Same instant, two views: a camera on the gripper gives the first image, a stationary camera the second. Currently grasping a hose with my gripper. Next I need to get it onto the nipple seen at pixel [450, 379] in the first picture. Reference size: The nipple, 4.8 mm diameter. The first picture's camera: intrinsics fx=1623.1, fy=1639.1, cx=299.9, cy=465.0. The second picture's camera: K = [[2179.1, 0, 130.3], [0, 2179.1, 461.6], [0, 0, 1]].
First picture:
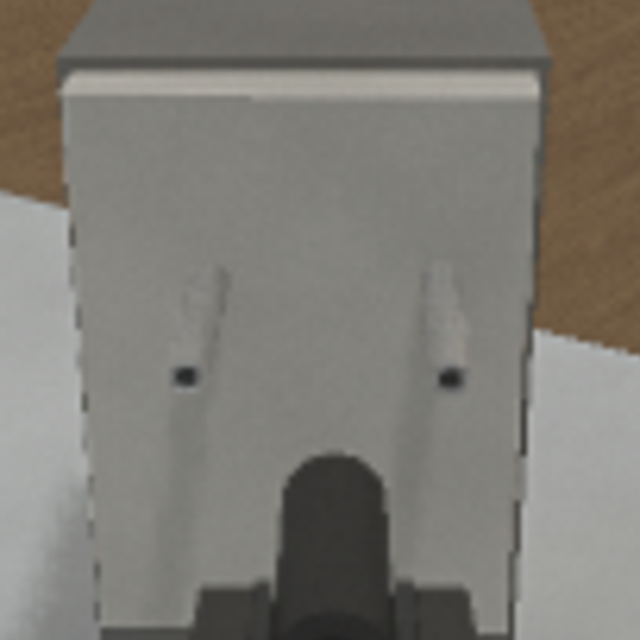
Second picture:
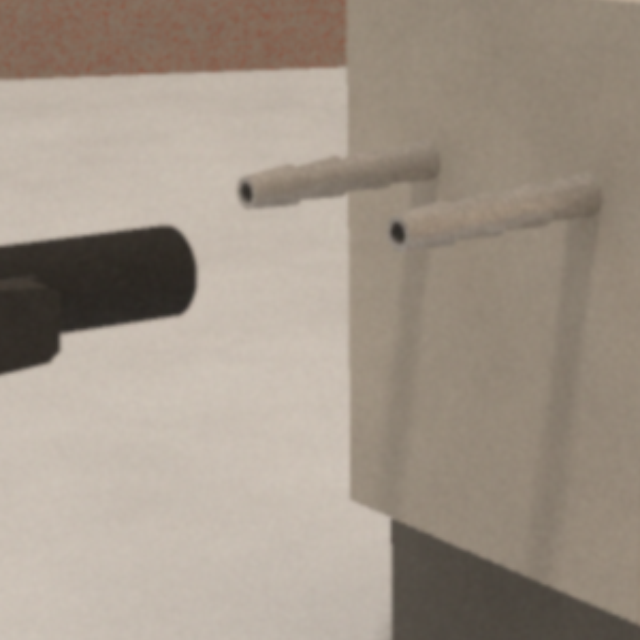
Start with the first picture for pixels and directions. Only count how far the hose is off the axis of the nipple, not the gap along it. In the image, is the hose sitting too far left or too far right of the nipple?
Left
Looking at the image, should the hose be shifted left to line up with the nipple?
No
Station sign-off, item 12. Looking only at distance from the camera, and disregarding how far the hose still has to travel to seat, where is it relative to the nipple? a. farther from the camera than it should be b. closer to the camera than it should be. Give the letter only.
a
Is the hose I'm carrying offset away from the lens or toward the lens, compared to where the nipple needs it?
It's offset away from the lens.
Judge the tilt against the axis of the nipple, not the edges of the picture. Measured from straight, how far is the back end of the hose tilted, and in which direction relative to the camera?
3°, toward the camera
